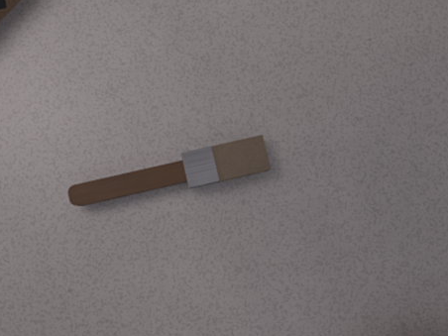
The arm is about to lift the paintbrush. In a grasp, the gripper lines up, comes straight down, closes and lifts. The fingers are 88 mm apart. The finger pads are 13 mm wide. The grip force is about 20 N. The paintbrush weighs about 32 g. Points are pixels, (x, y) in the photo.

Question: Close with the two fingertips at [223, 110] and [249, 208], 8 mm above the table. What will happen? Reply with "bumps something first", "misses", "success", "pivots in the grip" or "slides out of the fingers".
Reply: success
